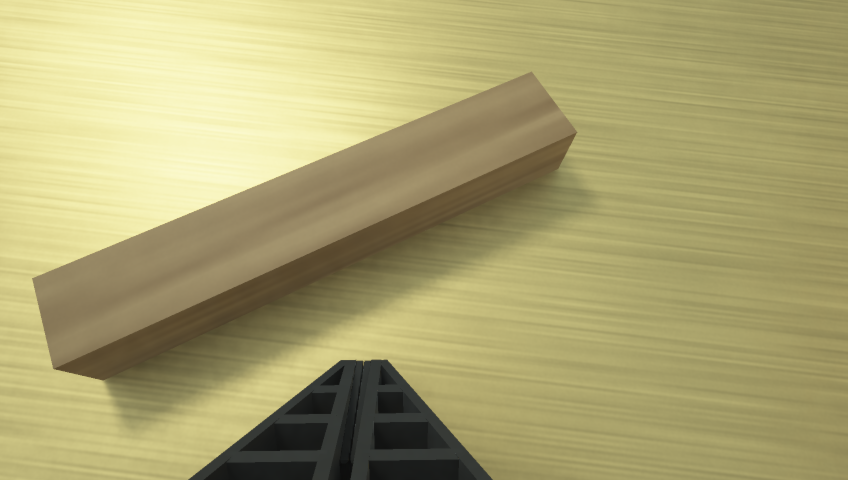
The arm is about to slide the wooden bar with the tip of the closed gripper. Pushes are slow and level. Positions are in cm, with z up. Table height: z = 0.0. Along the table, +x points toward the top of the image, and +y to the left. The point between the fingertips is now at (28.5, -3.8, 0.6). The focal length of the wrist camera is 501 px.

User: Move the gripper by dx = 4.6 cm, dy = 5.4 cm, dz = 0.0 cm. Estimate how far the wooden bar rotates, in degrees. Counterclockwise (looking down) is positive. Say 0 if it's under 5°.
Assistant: -33

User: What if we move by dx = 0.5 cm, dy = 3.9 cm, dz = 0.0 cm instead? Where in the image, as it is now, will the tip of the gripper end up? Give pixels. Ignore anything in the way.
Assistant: (184, 352)

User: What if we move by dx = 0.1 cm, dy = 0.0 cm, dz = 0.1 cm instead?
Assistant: (364, 369)

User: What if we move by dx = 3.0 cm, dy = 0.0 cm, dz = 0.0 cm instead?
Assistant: (370, 245)

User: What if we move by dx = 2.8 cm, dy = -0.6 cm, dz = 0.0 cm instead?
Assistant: (396, 255)
